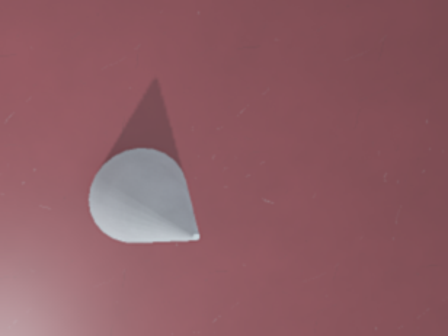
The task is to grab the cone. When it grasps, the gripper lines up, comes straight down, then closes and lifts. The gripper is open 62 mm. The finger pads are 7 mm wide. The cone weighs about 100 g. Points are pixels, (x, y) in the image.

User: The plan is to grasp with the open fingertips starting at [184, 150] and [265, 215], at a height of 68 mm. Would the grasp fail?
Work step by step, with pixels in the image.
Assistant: Way in: clear.
Between the pads: nothing. They close 21 mm to the side of it.
Answer: Yes.
